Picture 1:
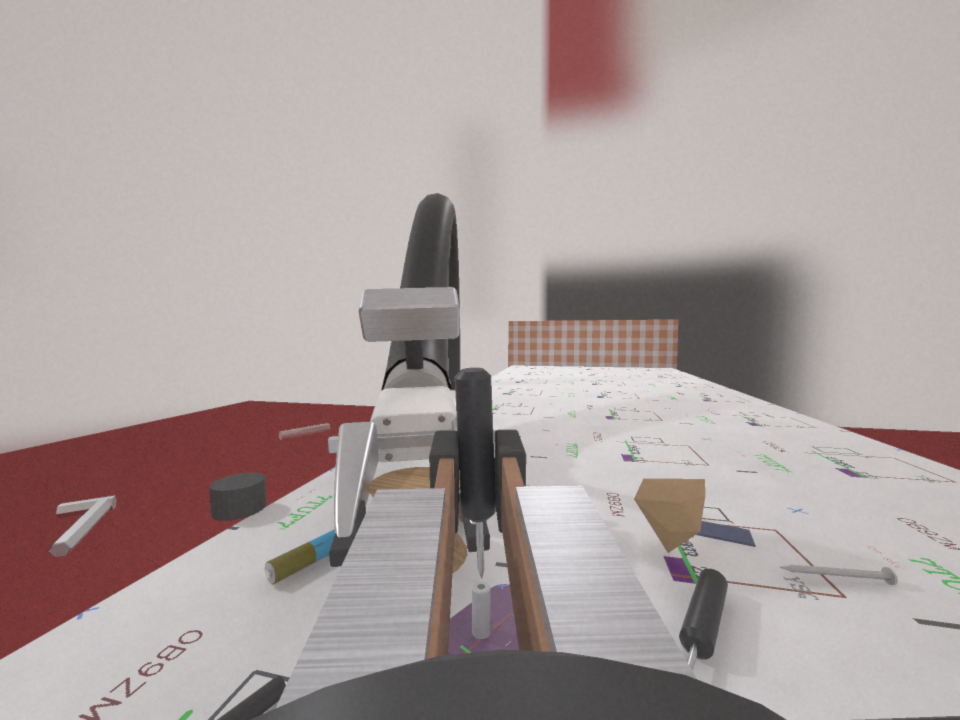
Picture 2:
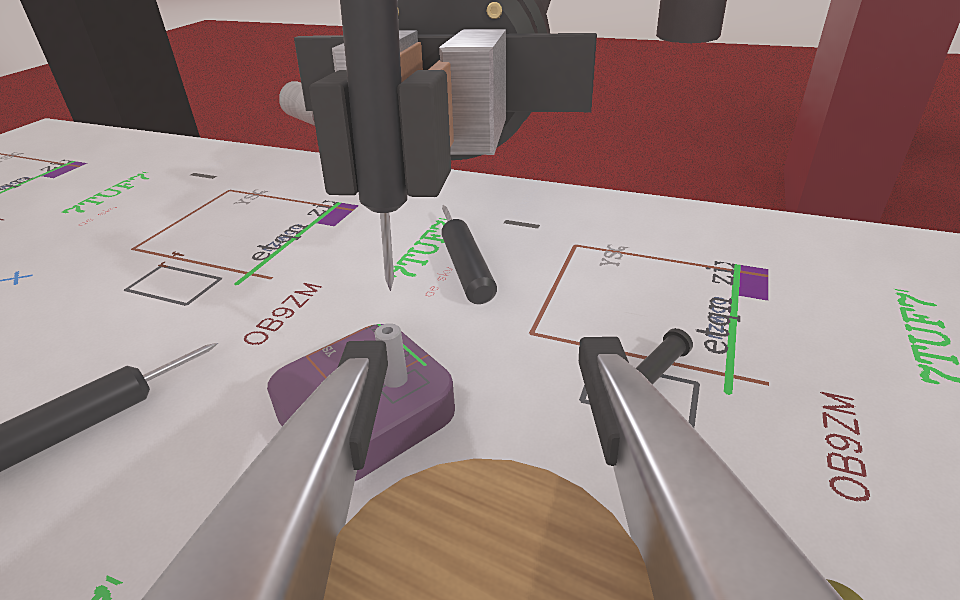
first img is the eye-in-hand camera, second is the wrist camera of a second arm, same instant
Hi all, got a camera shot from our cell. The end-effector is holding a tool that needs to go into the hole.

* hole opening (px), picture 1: [481, 586]
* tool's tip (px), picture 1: [481, 578]
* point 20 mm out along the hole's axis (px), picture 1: [481, 530]
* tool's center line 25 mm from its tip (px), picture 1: [478, 507]
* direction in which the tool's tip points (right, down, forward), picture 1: [0.04, 0.99, 0.16]
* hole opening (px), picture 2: [387, 330]
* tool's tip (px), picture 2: [390, 290]
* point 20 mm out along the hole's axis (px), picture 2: [376, 261]
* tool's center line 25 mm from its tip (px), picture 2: [383, 194]
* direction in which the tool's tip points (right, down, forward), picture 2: [-0.01, 0.86, 0.51]
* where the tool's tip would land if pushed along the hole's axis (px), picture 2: [394, 314]
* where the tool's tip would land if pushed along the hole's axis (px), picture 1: [481, 600]
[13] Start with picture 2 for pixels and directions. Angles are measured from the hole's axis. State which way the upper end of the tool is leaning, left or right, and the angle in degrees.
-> Right, 4 degrees
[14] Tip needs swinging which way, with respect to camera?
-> Away from the camera.
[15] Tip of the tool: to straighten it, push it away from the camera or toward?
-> Away
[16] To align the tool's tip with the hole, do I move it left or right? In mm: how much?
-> left, 2.2 mm
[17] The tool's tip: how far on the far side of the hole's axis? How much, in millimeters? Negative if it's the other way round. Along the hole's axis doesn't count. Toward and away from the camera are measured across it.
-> +6.3
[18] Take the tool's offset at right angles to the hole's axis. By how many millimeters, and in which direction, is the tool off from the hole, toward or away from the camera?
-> 6.3 mm away from the camera
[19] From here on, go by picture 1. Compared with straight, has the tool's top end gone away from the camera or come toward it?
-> Toward
